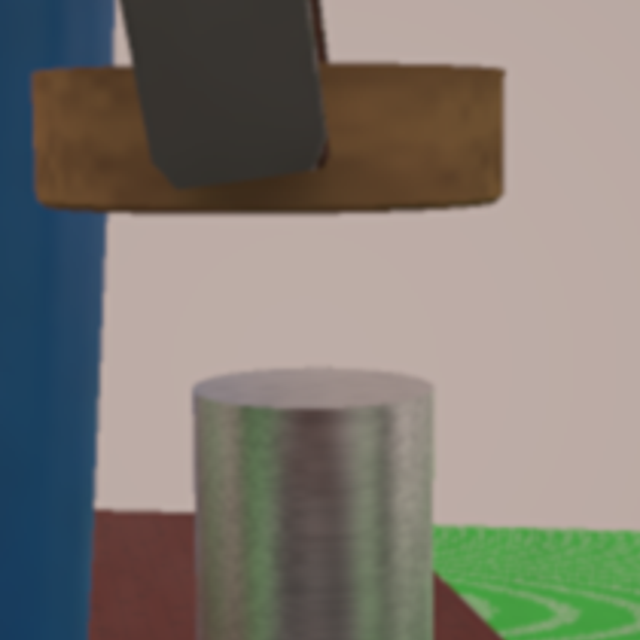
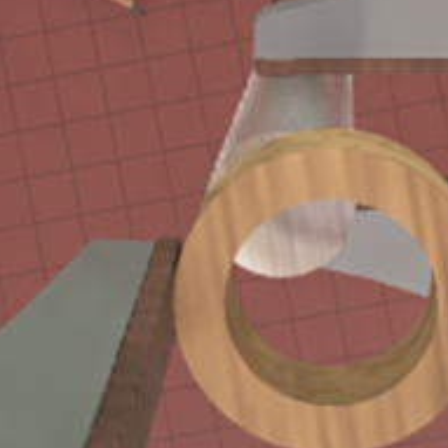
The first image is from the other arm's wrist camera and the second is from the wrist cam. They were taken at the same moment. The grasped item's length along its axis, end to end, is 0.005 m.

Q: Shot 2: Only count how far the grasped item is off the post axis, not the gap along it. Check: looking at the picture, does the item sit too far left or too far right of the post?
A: Too far right
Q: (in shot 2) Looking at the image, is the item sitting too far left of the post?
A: No
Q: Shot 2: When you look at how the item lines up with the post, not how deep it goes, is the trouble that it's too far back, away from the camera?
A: Yes
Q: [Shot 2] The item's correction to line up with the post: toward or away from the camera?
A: Toward
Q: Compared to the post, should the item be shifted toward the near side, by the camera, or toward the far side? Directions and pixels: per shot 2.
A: Toward the near side, 1.3 mm.
